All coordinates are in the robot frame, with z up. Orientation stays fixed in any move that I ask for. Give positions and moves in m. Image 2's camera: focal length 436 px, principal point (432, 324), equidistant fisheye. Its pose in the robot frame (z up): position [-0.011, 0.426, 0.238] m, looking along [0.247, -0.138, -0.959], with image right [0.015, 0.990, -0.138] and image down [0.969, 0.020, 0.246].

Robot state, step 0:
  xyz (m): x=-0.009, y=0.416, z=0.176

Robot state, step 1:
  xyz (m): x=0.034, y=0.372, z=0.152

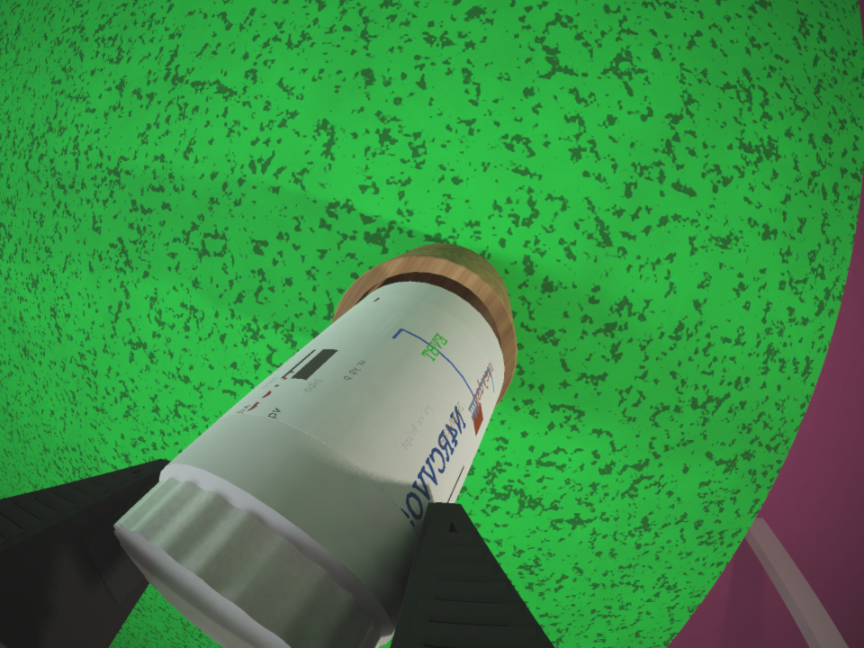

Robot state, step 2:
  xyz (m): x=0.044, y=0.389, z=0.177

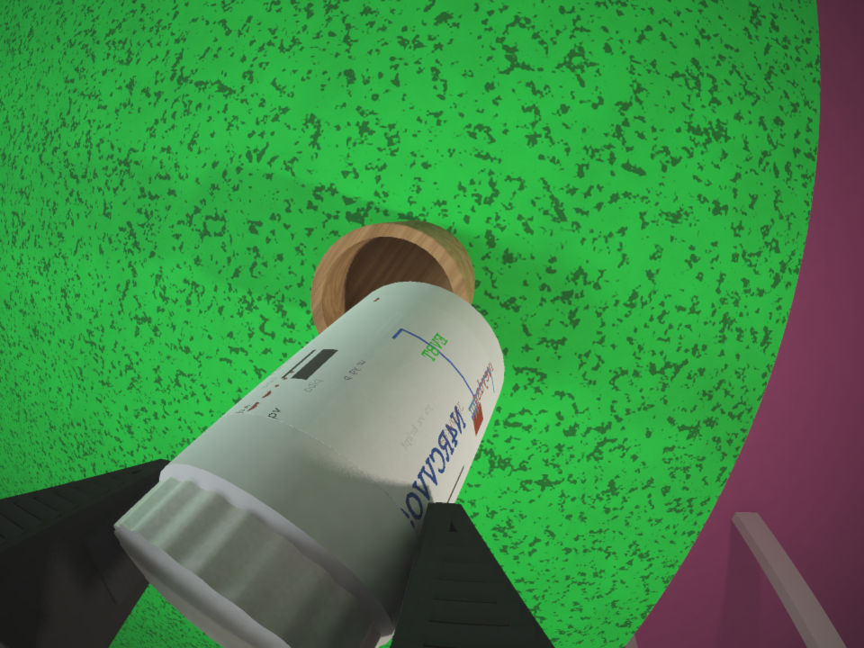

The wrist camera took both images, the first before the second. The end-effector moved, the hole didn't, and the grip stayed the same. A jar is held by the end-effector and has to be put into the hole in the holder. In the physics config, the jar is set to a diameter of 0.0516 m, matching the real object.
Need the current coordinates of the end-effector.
x=0.044, y=0.389, z=0.177
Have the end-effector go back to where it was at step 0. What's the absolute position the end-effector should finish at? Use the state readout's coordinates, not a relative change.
x=-0.009, y=0.416, z=0.176
